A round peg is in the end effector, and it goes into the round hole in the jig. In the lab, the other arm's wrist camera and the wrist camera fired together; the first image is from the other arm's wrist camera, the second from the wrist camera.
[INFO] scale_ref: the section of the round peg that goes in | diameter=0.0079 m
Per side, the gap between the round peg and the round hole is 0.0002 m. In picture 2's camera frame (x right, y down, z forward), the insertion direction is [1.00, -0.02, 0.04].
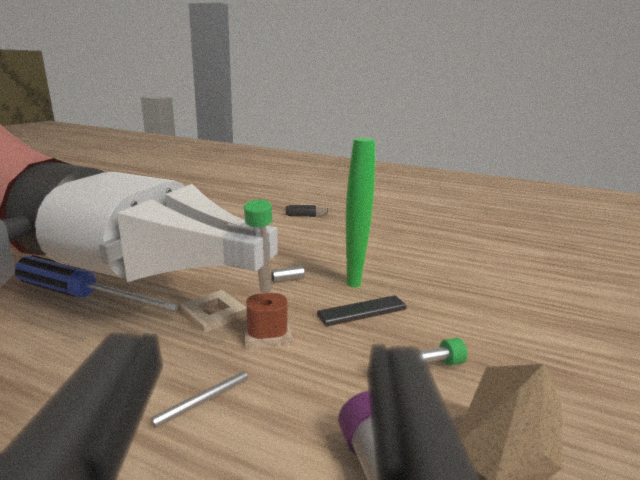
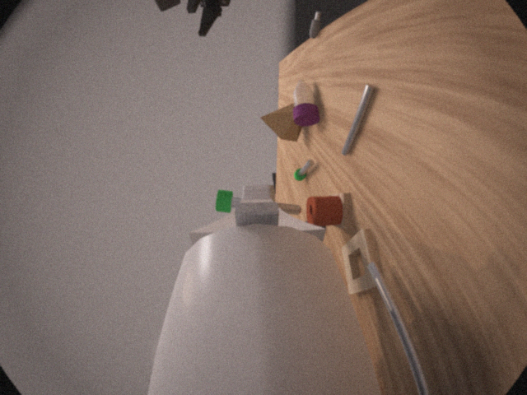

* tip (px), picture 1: (265, 290)
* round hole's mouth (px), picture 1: (265, 302)
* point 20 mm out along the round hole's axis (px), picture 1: (265, 275)
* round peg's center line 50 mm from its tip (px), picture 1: (259, 226)
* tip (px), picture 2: (300, 210)
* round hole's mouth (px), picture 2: (310, 210)
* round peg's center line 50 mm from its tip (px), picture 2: (236, 202)
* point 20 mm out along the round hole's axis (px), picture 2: (286, 210)
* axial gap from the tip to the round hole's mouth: 8.7 mm
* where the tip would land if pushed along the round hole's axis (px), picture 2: (310, 209)
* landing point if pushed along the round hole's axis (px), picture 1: (265, 302)

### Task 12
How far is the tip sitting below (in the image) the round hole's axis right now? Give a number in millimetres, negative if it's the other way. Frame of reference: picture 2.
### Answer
0.0

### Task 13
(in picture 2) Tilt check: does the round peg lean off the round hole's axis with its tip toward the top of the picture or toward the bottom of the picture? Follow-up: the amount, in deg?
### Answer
down, 8°

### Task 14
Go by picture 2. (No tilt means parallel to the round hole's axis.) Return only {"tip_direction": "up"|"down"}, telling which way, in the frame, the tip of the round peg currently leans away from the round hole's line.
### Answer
{"tip_direction": "down"}

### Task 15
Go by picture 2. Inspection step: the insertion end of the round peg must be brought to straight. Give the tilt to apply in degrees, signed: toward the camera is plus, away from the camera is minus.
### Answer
5°

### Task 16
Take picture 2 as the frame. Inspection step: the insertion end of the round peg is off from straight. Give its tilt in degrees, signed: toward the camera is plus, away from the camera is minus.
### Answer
-5°

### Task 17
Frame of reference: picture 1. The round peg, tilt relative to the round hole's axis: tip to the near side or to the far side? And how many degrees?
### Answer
far side, 9°

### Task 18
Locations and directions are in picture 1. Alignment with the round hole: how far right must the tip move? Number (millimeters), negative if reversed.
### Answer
0.0
